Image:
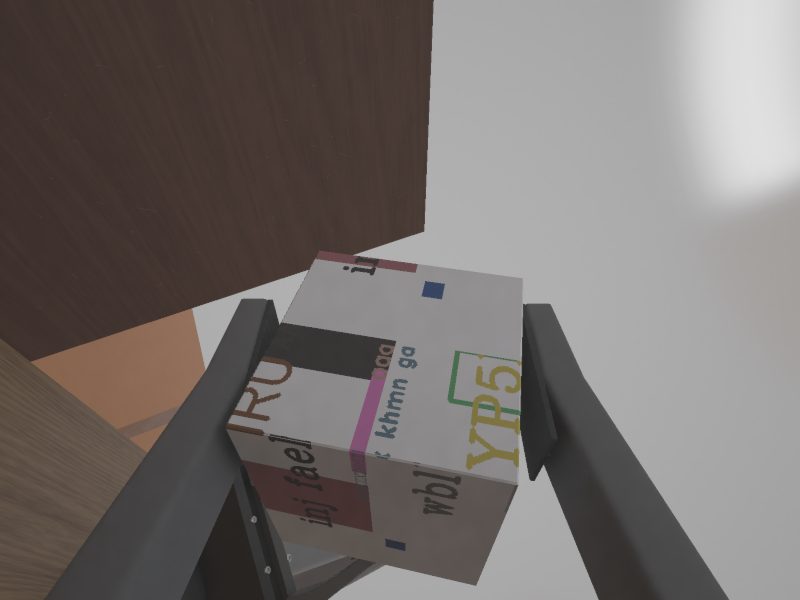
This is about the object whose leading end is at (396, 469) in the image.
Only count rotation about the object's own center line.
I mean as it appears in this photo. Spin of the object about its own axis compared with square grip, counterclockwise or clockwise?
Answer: Clockwise

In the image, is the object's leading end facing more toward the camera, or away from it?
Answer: Away
